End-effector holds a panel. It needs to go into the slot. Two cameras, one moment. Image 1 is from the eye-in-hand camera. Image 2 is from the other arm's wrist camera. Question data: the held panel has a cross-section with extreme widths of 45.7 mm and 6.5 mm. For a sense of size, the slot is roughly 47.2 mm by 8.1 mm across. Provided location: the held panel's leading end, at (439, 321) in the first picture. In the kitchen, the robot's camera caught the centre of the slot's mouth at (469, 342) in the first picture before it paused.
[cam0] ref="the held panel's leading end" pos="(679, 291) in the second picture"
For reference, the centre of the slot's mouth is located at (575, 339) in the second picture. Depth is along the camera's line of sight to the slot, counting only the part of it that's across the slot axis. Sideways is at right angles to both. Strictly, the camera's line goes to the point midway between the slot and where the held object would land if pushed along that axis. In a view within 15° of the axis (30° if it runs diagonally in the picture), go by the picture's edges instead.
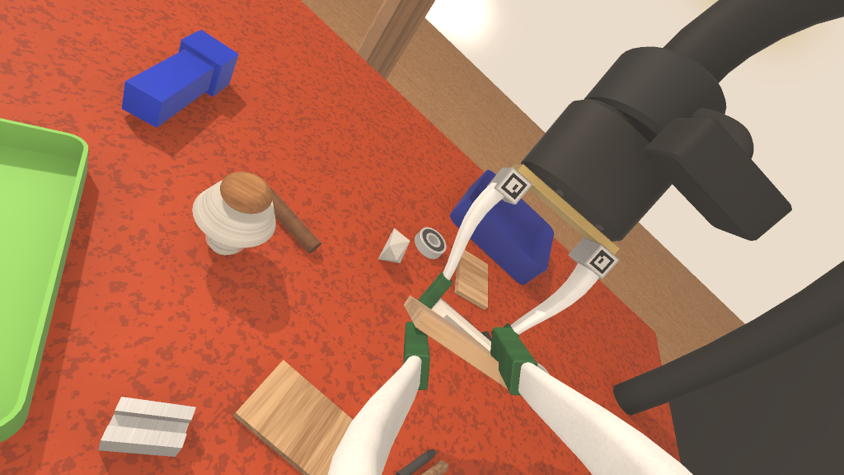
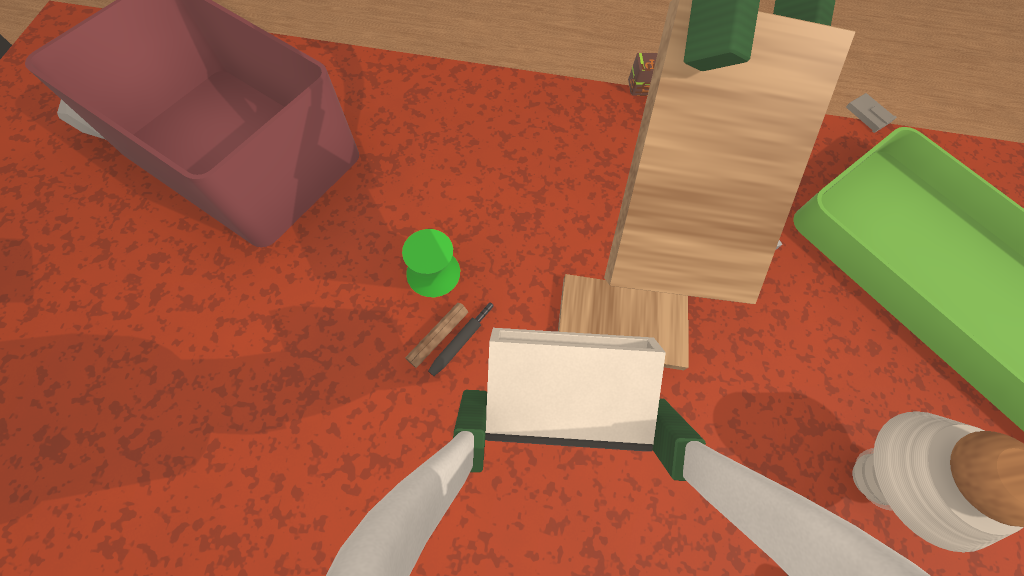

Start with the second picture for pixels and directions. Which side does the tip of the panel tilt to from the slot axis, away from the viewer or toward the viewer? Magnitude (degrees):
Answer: 5.4° away

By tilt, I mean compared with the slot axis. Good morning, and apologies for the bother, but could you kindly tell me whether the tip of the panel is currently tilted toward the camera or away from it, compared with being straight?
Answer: Away

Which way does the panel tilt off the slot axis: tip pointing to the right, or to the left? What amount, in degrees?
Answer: 7.6° left

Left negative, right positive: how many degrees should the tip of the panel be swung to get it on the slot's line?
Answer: 7.6°

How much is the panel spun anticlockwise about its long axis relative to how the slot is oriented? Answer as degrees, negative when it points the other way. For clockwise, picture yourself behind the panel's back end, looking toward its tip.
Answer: 6.8

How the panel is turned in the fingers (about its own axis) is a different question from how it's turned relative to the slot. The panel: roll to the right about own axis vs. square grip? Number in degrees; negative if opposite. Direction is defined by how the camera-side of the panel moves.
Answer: -30.2
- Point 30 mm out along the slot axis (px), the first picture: (482, 363)
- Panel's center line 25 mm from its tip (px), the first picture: (447, 329)
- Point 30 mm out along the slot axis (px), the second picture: (583, 244)
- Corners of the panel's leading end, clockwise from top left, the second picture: (603, 278), (743, 296), (755, 304), (609, 286)
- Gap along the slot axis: 17.3 mm
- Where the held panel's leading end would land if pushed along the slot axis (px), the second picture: (671, 345)
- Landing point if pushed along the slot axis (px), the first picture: (435, 312)

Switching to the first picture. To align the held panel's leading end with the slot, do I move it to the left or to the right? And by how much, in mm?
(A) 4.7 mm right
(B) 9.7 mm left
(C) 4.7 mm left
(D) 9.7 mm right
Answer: D
